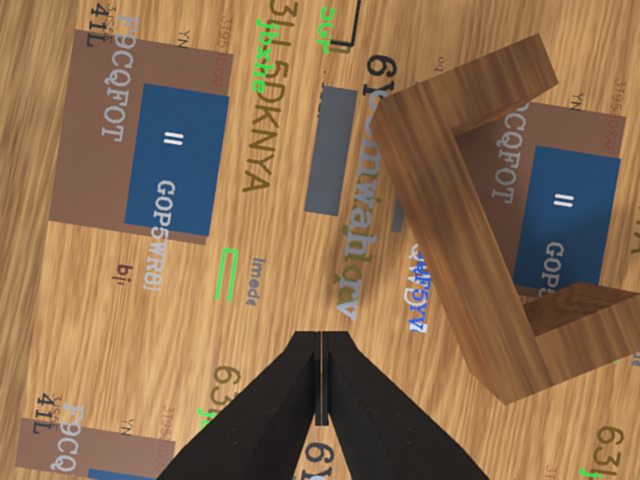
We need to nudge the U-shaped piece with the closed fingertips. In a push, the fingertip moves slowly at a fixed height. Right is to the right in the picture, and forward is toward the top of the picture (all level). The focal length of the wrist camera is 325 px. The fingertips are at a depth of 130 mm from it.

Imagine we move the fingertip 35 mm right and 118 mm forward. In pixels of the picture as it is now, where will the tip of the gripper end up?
(410, 58)

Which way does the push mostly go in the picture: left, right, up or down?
up

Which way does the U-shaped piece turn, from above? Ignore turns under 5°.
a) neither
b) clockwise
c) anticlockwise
b
